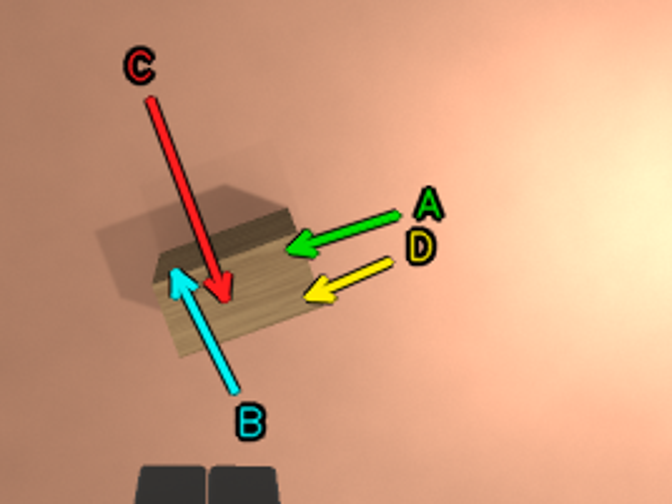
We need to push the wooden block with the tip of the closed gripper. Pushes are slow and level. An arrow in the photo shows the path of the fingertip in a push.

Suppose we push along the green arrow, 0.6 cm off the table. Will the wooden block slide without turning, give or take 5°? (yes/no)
yes
